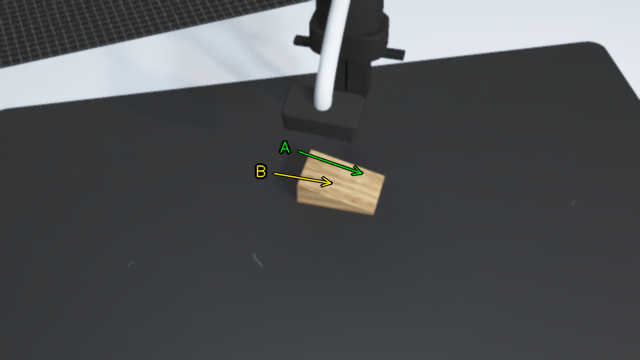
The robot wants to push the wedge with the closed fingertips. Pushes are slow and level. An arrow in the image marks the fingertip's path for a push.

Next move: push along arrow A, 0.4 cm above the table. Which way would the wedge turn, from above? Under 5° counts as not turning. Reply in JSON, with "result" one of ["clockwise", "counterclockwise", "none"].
{"result": "clockwise"}
